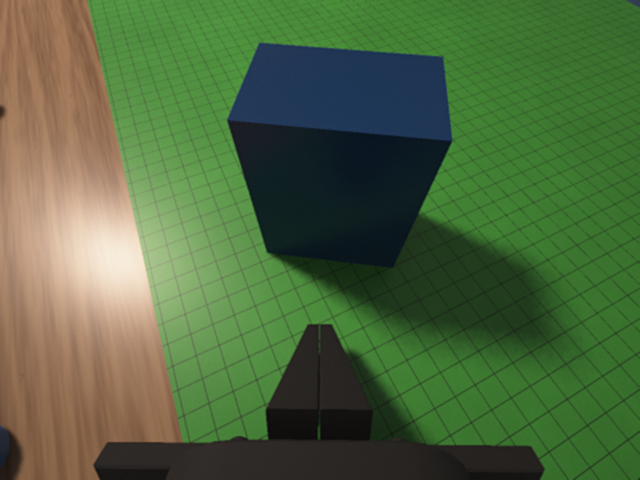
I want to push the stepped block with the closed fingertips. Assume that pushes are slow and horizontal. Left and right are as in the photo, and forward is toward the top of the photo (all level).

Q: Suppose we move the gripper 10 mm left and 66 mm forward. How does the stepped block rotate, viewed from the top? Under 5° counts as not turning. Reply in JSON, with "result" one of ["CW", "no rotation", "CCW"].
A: {"result": "CW"}

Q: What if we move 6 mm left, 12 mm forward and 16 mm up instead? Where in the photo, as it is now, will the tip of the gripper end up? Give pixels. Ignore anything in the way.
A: (302, 291)

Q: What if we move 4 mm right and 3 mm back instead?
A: (330, 345)
